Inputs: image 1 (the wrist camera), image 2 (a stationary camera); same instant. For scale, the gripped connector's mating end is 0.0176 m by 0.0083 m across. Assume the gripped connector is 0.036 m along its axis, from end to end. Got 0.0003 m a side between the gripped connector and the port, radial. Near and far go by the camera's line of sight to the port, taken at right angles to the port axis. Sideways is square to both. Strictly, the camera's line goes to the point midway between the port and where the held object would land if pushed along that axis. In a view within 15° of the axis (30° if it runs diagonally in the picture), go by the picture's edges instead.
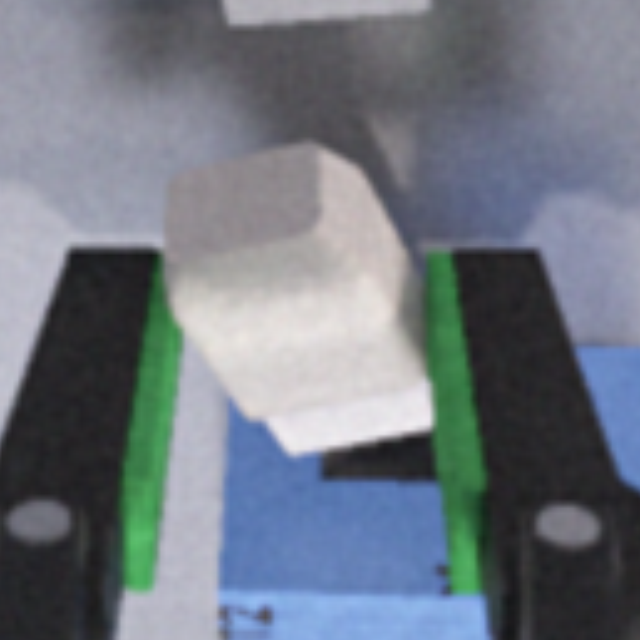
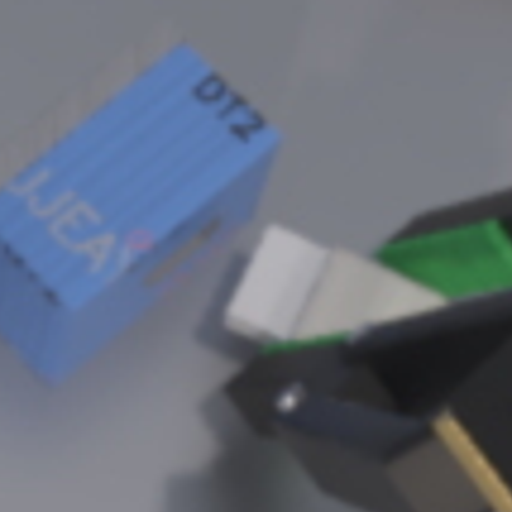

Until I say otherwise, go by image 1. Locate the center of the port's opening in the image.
(405, 446)

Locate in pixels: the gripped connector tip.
(370, 405)

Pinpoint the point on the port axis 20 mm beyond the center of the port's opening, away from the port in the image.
(413, 336)

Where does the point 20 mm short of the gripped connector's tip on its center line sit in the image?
(303, 299)

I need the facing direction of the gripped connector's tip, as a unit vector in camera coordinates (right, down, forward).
[0.36, 0.67, 0.65]

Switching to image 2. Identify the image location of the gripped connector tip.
(245, 278)

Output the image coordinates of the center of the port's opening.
(183, 253)

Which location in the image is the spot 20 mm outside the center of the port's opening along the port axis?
(270, 339)

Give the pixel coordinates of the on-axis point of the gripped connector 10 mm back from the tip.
(302, 304)

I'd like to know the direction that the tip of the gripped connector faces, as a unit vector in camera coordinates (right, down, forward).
[-0.88, -0.40, 0.25]

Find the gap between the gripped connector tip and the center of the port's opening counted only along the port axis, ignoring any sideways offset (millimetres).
10 mm

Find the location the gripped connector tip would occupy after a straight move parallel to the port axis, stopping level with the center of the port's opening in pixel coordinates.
(201, 235)

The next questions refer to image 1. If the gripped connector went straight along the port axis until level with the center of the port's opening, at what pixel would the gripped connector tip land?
(368, 458)

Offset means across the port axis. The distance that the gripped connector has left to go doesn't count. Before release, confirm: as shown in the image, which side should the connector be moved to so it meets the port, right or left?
Right

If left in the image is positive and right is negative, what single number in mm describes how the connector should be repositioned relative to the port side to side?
-4 mm

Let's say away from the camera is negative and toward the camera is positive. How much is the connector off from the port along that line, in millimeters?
+2 mm

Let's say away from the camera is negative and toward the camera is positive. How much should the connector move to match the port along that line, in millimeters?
-2 mm

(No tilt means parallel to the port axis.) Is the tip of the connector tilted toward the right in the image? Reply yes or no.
yes

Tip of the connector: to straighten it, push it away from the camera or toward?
Toward

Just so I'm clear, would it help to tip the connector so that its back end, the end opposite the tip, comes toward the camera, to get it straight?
No

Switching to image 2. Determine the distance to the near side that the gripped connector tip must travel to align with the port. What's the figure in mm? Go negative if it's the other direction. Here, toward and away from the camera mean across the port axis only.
0

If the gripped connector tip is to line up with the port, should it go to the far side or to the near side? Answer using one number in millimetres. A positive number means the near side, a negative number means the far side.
0
